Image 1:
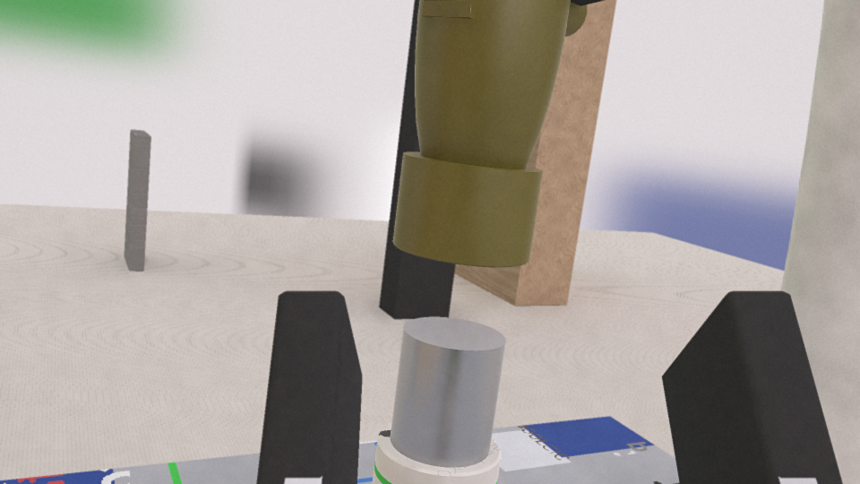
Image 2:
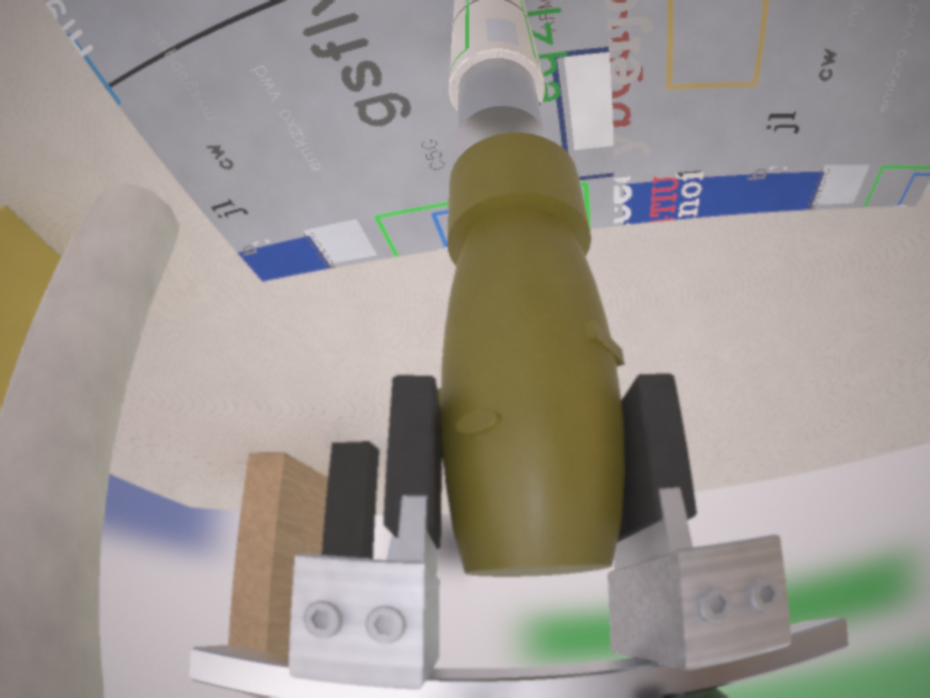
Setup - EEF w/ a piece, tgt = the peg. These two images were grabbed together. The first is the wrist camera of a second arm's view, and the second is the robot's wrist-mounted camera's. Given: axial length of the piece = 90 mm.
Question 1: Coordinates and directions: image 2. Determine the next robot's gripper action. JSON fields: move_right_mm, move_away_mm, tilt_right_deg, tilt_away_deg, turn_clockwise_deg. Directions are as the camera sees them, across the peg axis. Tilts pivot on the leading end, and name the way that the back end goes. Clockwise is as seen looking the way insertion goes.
{"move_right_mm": -2.4, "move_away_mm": 2.5, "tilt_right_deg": 0, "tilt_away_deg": 0, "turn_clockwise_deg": 0}

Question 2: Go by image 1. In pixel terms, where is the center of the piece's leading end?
(460, 250)

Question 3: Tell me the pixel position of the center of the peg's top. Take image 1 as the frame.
(454, 332)

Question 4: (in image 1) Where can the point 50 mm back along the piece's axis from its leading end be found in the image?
(490, 33)

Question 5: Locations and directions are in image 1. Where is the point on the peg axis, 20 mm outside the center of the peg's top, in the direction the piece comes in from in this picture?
(465, 253)

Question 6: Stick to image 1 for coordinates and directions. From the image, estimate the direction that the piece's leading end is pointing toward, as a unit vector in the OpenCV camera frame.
[-0.12, 0.98, 0.18]

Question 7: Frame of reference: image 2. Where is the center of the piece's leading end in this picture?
(514, 183)

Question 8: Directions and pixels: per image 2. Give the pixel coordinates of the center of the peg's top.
(501, 142)

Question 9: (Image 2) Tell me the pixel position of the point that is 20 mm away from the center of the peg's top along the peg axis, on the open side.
(504, 188)

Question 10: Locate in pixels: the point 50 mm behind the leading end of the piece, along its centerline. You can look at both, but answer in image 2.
(528, 359)

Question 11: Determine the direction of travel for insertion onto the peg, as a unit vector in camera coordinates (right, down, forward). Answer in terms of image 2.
[0.00, -0.86, 0.51]

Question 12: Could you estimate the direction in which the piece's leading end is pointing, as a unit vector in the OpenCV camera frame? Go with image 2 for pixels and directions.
[0.00, -0.86, 0.51]

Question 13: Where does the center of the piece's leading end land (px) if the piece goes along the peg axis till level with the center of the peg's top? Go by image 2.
(509, 134)

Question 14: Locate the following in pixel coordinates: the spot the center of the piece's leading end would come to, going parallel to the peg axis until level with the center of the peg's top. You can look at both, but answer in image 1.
(449, 336)

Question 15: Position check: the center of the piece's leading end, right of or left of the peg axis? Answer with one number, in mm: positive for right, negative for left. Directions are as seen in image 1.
-1

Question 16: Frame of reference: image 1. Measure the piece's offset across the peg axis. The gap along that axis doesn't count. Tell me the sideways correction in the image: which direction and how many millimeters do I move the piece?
Right, 1 mm
